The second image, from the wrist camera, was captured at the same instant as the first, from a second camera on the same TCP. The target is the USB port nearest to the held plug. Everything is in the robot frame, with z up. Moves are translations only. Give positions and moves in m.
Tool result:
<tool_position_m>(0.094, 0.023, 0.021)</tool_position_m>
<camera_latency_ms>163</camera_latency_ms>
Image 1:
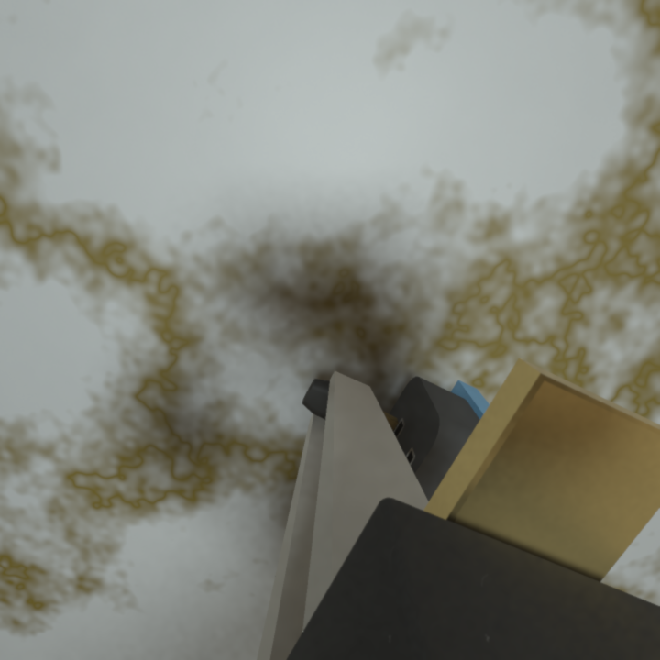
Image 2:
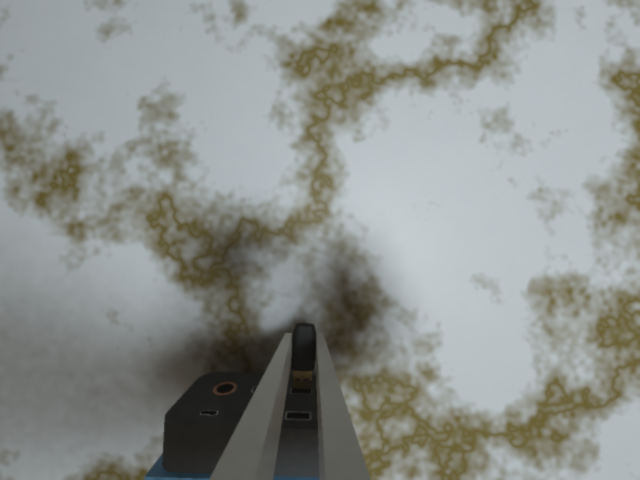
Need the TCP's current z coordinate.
0.021
